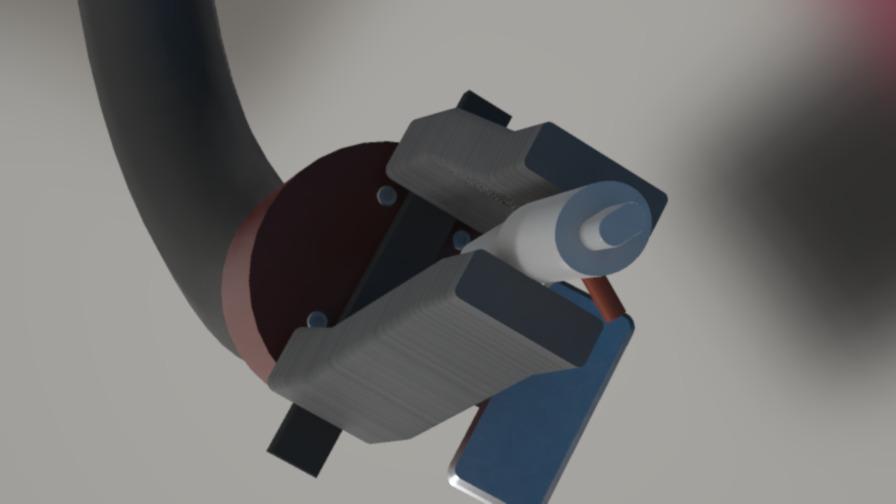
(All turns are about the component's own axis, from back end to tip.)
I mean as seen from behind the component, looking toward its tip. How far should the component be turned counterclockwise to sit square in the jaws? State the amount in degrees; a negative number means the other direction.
-30

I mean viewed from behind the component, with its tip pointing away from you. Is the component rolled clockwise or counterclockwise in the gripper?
counterclockwise

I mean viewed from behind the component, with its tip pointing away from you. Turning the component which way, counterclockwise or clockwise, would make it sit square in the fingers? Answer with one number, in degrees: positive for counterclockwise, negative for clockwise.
-30

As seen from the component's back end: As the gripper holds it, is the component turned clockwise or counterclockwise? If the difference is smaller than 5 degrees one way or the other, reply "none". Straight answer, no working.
counterclockwise
